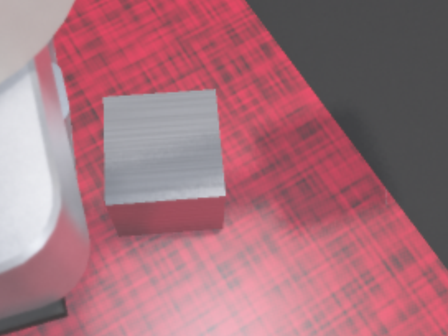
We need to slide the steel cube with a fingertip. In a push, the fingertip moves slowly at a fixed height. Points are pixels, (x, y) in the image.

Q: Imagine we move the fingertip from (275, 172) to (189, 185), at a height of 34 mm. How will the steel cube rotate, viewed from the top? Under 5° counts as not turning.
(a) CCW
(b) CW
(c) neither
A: b

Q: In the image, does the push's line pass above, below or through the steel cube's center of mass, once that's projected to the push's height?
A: Below it

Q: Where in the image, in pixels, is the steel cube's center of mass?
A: (165, 165)

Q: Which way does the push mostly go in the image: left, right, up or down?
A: left
